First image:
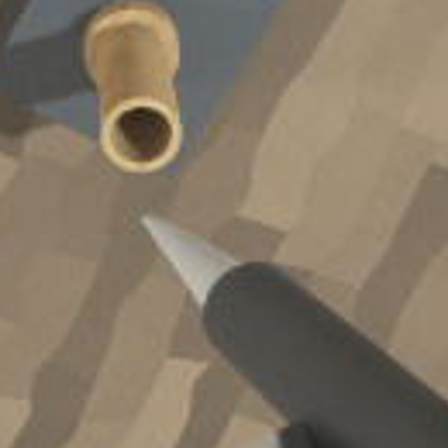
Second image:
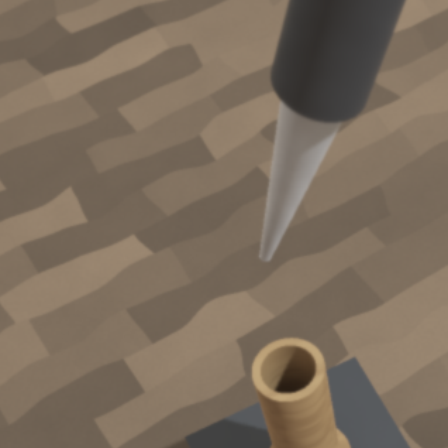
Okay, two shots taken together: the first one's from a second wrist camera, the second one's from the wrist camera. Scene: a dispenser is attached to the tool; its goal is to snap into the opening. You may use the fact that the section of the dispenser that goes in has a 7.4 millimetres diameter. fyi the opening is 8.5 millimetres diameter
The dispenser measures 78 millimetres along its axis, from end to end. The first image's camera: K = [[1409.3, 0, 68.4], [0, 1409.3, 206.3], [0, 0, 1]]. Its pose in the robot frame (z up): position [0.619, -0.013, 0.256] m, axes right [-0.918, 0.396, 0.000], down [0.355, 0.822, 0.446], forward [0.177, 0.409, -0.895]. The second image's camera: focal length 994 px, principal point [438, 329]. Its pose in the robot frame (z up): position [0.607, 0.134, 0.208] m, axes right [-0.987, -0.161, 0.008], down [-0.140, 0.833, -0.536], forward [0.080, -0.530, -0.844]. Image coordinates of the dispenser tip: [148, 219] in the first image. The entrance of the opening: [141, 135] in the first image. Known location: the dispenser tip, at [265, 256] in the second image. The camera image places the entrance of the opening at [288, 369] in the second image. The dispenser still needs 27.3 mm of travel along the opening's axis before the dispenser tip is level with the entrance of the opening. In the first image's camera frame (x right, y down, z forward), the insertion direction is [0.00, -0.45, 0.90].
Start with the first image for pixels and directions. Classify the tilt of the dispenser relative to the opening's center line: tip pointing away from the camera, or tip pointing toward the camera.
away
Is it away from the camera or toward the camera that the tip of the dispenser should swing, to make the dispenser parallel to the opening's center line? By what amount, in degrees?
toward, 8°
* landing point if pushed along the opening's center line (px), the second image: [290, 363]
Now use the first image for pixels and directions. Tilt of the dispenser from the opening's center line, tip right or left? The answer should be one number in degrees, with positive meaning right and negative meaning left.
-17
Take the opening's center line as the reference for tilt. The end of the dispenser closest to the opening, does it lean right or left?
It leans left.
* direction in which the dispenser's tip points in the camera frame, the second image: [-0.32, 0.50, 0.80]
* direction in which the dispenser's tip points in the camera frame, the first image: [-0.27, -0.28, 0.92]
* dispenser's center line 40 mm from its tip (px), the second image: [338, 25]
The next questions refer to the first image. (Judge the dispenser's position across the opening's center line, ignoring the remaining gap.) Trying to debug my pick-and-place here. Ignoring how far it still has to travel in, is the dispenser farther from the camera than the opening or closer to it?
Closer
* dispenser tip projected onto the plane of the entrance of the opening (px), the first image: [138, 129]
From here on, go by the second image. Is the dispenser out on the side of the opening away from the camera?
Yes
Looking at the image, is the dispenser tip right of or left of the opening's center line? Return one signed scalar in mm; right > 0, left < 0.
0.4
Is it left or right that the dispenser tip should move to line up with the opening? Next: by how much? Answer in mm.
left, 0.4 mm
